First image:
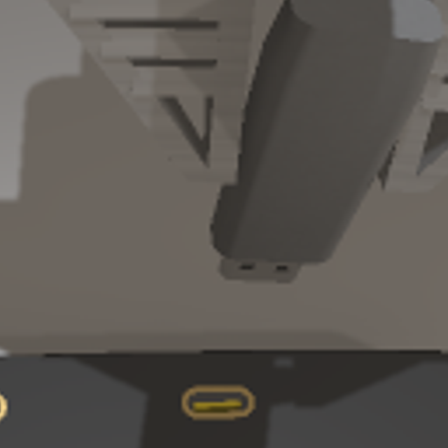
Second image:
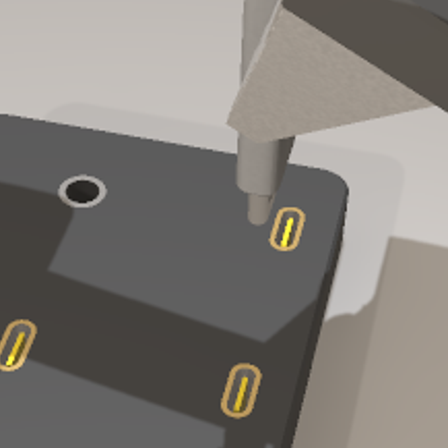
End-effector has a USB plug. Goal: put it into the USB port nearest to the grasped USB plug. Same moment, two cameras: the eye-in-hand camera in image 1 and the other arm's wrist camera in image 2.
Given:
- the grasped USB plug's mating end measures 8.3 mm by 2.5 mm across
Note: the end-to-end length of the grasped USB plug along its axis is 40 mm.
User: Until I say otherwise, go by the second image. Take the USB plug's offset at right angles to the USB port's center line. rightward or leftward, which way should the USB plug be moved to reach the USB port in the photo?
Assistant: leftward
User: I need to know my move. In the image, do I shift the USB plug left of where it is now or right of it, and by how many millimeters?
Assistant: Left of it, 1 mm
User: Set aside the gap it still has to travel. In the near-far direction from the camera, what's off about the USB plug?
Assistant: It's too near the camera.
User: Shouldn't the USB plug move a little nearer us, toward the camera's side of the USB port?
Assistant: No
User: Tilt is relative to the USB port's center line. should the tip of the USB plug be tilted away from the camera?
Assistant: no
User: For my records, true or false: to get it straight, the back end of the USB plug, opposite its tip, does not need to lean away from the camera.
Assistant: False
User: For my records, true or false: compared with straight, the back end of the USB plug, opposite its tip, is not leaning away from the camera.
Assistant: True
